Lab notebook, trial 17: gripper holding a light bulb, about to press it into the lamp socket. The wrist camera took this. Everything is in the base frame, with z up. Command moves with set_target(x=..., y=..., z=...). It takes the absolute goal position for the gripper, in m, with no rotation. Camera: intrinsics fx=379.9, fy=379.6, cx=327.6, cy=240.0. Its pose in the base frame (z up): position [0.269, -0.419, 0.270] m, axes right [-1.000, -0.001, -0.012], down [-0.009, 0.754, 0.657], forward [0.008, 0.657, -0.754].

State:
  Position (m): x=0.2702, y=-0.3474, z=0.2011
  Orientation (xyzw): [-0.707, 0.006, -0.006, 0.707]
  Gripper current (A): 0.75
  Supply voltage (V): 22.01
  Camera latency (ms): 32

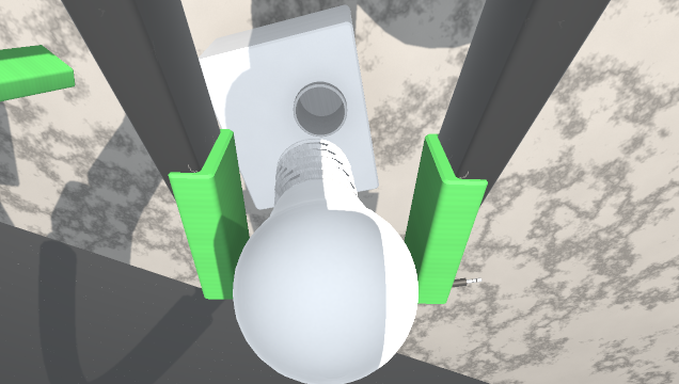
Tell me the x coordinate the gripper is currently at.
0.2702 m
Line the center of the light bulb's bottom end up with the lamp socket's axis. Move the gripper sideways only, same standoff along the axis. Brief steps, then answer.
Now at x=0.2702, y=-0.3474, z=0.2011
Move by x=0.0002, y=0.0153, z=0.0000
x: 0.2702 + 0.0002 = 0.2704
y: -0.3474 + 0.0153 = -0.3321
z: 0.2011 + 0.0000 = 0.2011
Answer: set_target(x=0.2704, y=-0.3321, z=0.2011)
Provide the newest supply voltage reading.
22.01 V
